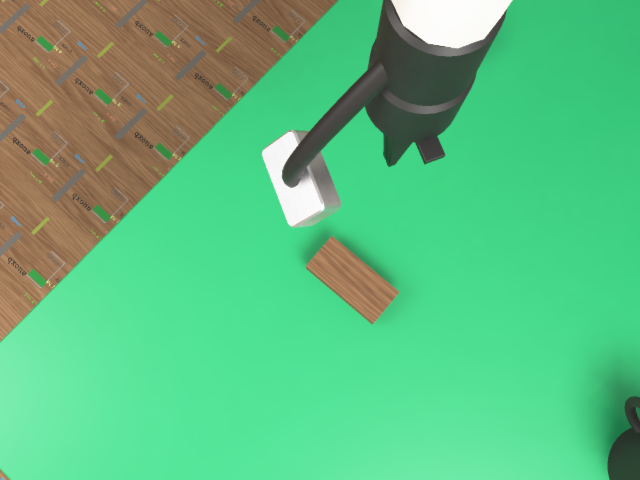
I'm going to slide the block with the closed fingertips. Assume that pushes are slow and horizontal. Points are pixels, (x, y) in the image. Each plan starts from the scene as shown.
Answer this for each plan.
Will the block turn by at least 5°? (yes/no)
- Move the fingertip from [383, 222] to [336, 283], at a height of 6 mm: yes
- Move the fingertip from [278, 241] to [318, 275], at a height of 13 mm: yes
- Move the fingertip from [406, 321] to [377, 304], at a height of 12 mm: no
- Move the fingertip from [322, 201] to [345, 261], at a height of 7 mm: yes
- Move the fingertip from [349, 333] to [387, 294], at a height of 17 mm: yes
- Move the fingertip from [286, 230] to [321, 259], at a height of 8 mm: no
